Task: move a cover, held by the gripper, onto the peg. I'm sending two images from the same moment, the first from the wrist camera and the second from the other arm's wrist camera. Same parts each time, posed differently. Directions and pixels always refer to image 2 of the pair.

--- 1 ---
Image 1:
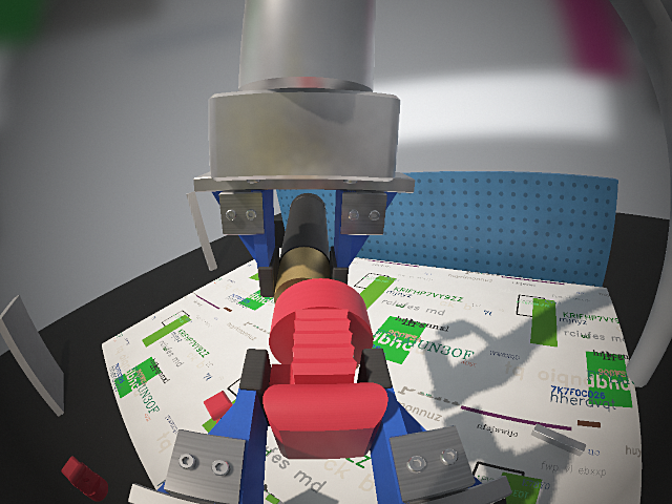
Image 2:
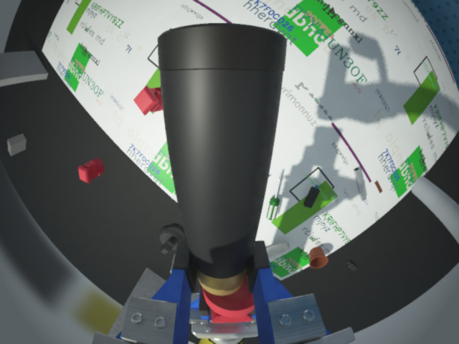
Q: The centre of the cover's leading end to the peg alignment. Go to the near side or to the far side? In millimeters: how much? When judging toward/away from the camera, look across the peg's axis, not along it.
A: far side, 0.2 mm
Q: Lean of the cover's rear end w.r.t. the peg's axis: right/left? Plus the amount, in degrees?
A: 0 degrees
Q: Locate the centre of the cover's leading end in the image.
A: [234, 281]
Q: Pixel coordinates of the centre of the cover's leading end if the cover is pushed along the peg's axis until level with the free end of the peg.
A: [234, 275]
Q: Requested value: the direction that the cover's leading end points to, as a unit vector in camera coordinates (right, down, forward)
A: [0.03, -0.85, -0.52]

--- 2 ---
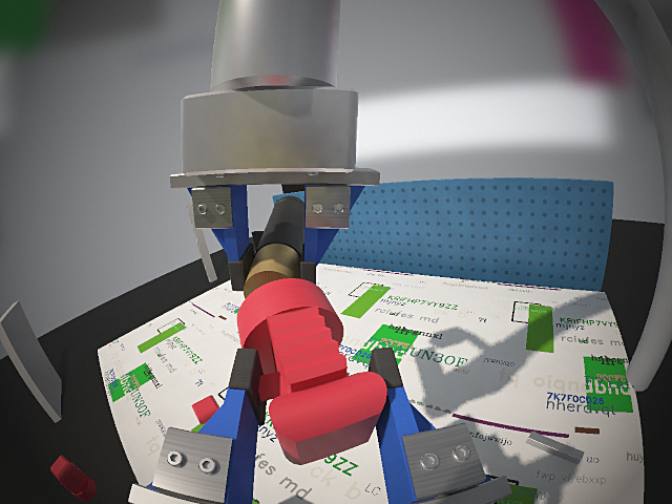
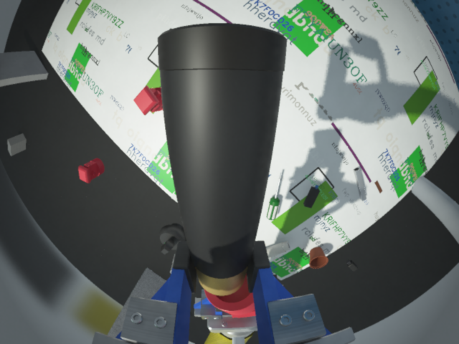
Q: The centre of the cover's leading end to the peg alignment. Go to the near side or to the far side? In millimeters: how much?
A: near side, 0.7 mm
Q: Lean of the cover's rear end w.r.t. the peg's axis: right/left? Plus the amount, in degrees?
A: right, 19 degrees
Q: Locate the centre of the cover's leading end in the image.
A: [232, 282]
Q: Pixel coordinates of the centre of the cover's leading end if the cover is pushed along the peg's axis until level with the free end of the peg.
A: [233, 273]
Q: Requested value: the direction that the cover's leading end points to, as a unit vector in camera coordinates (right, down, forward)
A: [-0.29, -0.76, -0.58]

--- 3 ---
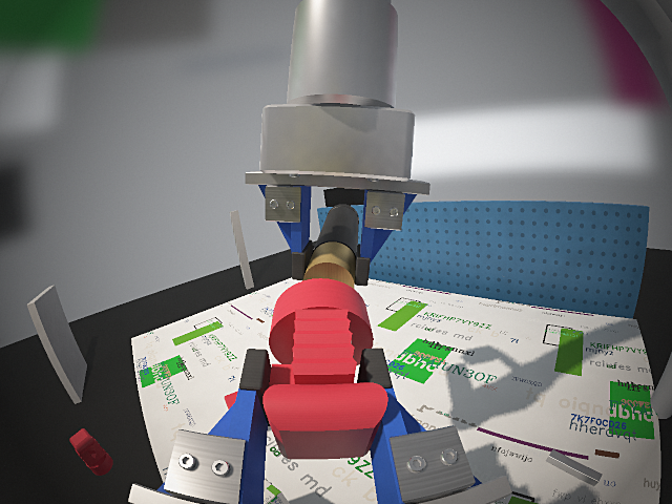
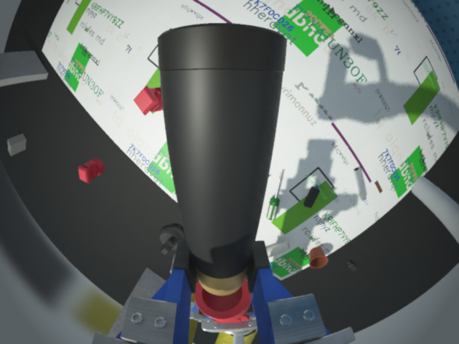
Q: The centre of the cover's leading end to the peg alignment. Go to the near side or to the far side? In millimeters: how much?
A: far side, 2.1 mm
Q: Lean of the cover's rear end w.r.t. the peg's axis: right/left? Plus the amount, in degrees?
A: right, 9 degrees
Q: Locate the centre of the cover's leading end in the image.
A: [221, 292]
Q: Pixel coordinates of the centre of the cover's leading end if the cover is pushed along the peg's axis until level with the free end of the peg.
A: [221, 277]
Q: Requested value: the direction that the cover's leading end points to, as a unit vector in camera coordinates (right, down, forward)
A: [-0.13, -0.78, -0.61]

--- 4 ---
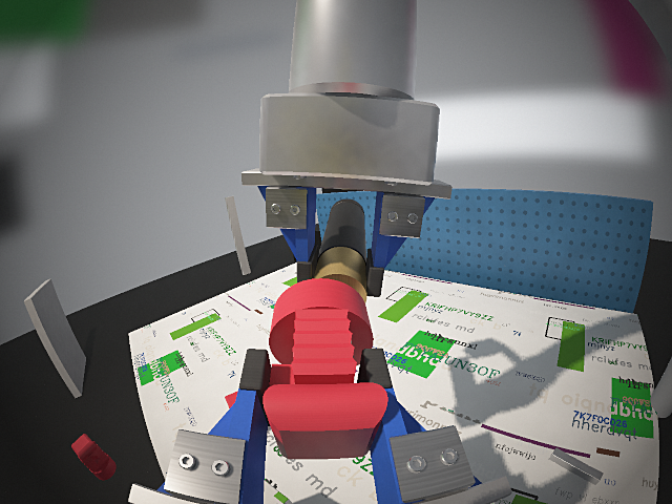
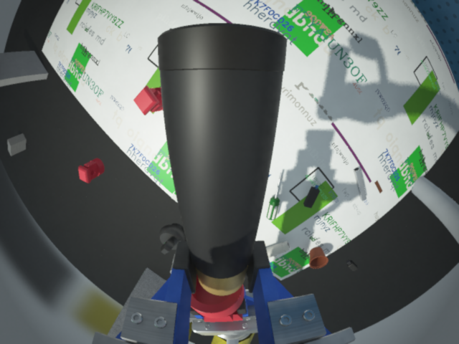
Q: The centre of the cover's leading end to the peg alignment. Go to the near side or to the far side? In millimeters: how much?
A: far side, 0.4 mm
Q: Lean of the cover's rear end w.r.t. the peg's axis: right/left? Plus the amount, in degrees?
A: right, 8 degrees
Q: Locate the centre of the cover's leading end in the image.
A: [211, 284]
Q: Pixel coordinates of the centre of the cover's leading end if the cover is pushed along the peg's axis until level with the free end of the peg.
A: [210, 275]
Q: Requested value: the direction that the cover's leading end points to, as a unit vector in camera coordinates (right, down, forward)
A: [-0.11, -0.82, -0.56]
